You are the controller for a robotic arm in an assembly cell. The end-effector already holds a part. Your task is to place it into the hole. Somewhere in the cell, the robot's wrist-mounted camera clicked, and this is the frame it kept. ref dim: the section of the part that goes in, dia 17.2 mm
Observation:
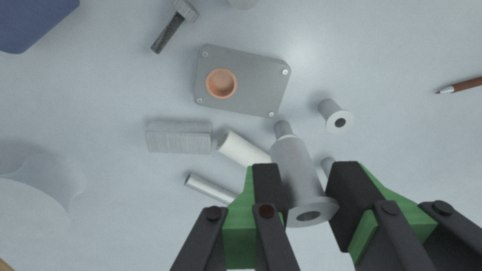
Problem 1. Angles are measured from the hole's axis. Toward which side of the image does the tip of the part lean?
Left
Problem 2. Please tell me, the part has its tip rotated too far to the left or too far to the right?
Too far to the left.
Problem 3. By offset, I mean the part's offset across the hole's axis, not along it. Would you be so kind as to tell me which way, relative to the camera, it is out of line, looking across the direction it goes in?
Away from the camera
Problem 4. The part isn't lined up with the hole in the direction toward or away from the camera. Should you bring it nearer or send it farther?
Nearer
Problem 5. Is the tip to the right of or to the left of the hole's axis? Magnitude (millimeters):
36.9 mm right
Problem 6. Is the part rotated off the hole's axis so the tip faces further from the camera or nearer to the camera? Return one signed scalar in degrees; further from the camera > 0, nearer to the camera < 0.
-15
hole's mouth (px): (221, 84)
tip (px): (287, 149)
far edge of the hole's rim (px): (222, 96)
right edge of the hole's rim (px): (234, 83)
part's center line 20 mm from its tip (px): (299, 186)
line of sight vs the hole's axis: 19°
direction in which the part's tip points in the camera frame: [-0.10, -0.73, 0.67]
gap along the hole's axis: 89.9 mm
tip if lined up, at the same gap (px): (208, 148)
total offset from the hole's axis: 37.0 mm
